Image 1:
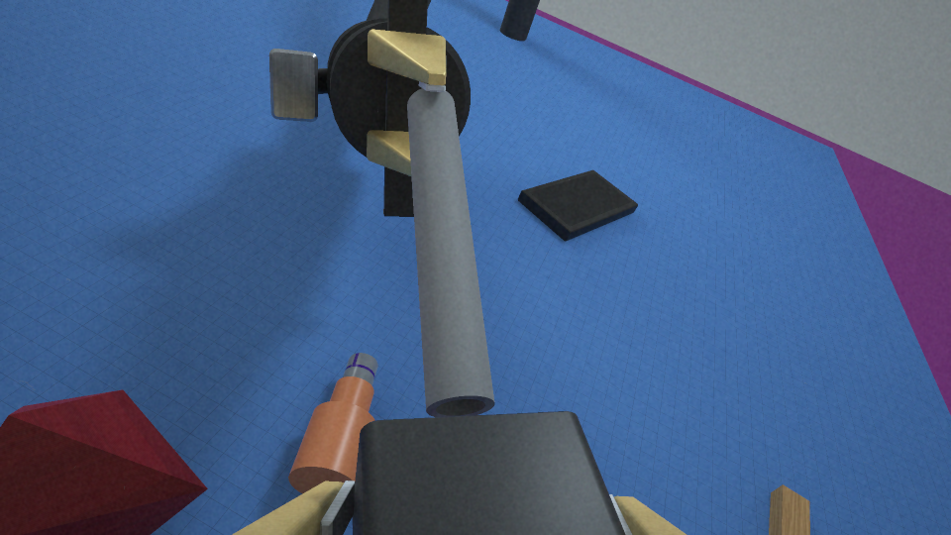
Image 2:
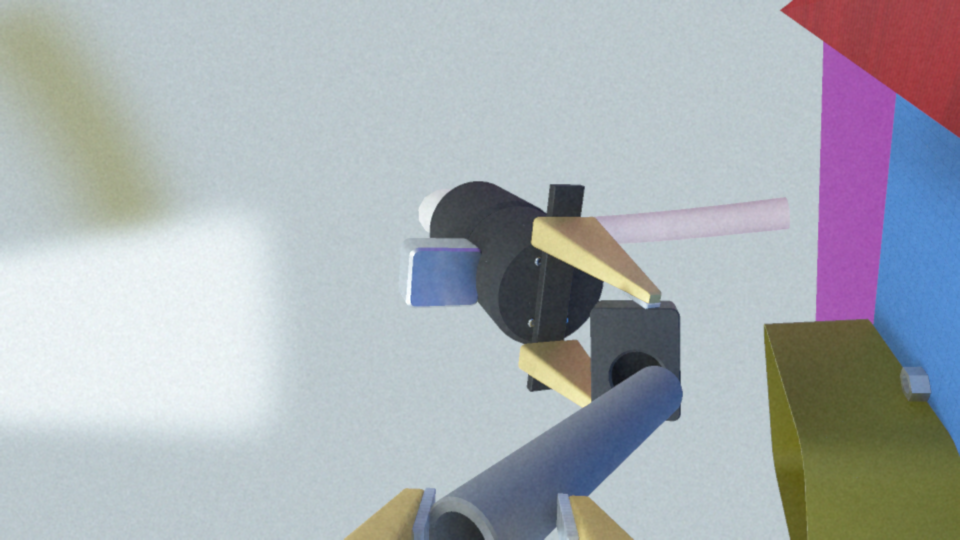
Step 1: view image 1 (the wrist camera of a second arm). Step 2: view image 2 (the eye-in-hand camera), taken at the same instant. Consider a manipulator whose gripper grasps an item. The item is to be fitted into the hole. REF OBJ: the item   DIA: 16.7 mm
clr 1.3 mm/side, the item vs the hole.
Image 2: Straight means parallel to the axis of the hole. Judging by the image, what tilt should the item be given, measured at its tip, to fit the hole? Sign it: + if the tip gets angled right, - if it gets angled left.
-19°
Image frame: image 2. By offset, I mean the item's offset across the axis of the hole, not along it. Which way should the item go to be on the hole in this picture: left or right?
left
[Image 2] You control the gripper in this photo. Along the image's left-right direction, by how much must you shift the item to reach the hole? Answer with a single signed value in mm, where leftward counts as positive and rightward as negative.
+6.5 mm
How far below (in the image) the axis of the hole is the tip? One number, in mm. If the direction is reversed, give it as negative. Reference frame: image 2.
-0.9
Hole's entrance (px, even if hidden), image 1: (485, 463)
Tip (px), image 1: (460, 407)
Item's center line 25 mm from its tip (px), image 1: (451, 316)
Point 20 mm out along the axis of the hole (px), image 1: (467, 387)
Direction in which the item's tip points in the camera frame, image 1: [0.11, 0.84, -0.54]
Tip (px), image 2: (657, 390)
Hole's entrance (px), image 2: (637, 377)
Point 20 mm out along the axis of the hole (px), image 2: (637, 392)
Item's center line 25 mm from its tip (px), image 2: (631, 411)
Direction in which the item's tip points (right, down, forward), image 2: [0.58, -0.06, 0.81]
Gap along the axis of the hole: 19.1 mm
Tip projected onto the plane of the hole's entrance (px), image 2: (655, 376)
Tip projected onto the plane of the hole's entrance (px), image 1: (476, 481)
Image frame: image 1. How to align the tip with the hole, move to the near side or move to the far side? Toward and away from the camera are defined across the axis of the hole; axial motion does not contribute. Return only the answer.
Near side
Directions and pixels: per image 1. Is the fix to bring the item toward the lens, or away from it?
Toward the lens, 6.0 mm.
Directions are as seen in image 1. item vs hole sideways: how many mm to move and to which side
2.7 mm, right
